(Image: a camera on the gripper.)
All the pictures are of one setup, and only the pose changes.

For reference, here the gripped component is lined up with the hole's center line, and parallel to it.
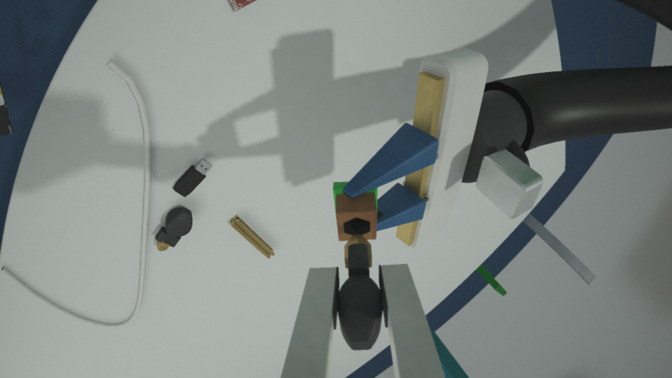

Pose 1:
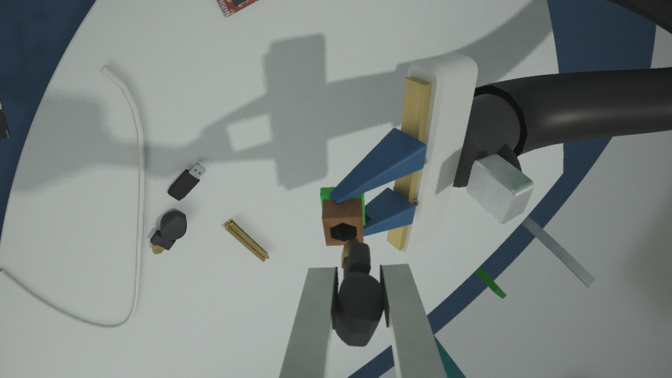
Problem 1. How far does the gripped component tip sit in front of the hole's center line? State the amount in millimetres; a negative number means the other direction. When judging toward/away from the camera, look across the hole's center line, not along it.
-1.1
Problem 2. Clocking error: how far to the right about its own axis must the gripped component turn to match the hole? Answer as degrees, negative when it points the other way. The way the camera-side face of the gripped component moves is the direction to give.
-13.5
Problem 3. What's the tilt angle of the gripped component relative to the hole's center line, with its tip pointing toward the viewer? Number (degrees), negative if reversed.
-8.5
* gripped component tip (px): (355, 241)
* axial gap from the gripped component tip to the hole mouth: 5.5 mm

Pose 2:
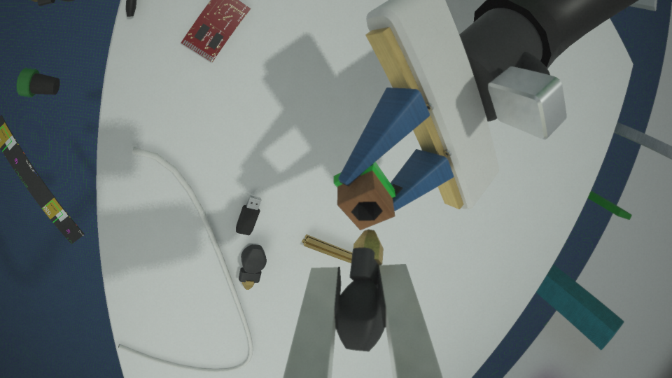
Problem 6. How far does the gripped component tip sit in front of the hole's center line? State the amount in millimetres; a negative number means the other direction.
-5.3
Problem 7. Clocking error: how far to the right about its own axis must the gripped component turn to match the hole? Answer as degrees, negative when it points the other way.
-13.0
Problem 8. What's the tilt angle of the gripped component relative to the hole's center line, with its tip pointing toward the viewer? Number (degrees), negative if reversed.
16.0
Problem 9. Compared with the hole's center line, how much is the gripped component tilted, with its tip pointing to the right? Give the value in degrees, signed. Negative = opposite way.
8.8
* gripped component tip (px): (370, 231)
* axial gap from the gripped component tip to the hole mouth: 8.9 mm

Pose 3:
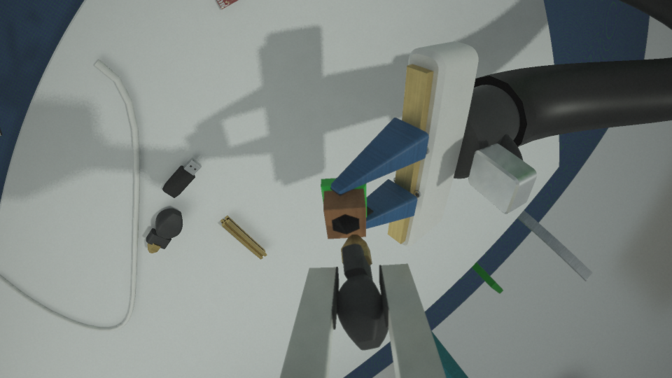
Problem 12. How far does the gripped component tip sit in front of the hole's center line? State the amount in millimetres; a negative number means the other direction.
-4.4
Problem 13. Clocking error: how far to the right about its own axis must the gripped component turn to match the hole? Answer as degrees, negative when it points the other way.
14.9
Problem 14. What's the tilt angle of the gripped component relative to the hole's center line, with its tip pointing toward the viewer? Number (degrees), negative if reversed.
-0.1
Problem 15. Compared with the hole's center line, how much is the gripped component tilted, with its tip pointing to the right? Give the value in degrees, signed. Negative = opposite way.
-3.2
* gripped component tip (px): (354, 237)
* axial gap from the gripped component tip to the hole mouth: 5.4 mm

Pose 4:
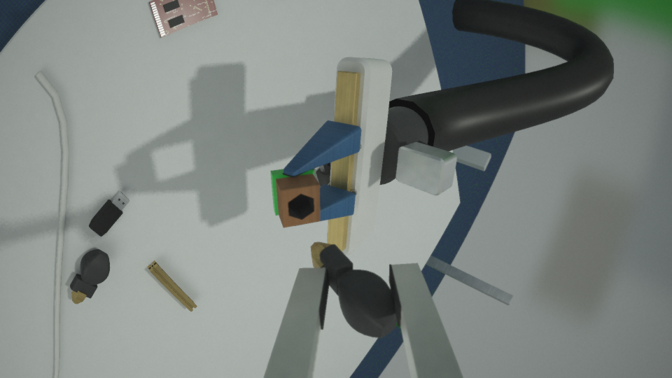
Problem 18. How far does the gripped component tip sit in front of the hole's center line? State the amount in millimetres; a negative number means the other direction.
-14.2
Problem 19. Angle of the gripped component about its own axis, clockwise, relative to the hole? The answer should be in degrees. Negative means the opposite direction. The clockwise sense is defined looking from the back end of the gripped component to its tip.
-7.8
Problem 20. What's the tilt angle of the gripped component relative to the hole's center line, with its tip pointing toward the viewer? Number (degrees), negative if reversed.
11.3
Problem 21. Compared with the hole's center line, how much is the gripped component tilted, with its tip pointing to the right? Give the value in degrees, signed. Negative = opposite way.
-11.9
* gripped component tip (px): (315, 246)
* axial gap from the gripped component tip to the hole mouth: 16.6 mm

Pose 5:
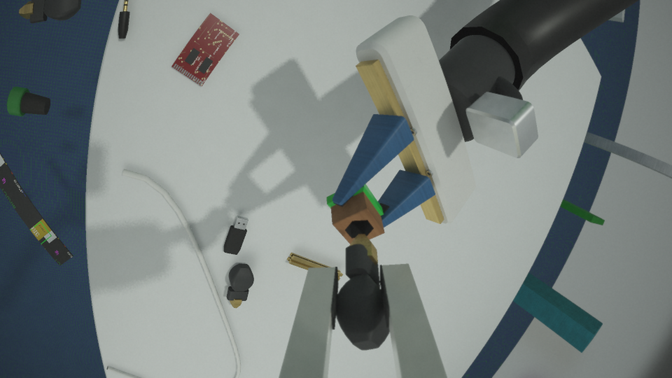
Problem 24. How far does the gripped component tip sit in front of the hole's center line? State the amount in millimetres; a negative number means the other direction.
5.2
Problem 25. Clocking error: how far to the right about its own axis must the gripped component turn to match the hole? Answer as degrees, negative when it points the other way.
-2.5
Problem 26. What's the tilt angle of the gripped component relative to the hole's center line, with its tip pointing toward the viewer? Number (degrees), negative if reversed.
2.2
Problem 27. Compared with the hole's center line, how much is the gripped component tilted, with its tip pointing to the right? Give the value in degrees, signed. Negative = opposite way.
5.0
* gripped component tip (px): (361, 237)
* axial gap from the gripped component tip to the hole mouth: 10.5 mm

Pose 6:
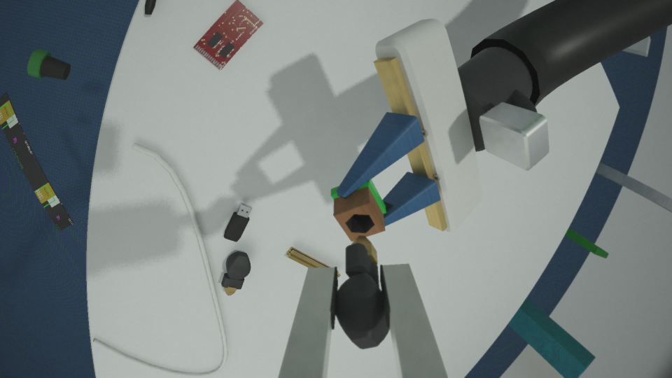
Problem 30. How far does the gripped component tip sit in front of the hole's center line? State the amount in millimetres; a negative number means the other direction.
0.1
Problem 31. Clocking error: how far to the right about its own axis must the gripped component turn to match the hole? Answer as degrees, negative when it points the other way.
0.0
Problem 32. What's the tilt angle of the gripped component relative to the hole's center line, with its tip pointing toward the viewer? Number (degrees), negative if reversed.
-0.1
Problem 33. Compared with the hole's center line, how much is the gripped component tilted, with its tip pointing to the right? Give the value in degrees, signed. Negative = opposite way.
0.0
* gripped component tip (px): (361, 239)
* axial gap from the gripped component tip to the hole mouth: 11.3 mm

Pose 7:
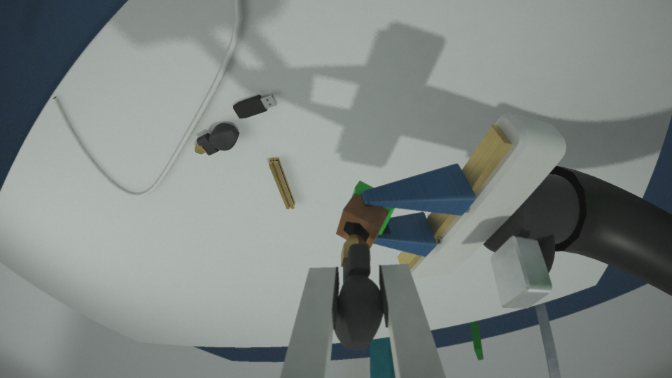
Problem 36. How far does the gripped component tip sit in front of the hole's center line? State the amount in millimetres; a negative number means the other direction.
2.0
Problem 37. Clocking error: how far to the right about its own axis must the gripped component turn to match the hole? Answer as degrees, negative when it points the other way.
2.1
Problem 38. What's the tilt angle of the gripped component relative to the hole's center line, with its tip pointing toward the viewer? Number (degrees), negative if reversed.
-9.6
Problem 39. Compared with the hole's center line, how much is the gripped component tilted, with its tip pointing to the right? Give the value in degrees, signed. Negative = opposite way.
-26.2
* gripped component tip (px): (354, 237)
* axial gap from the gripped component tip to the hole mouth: 4.8 mm
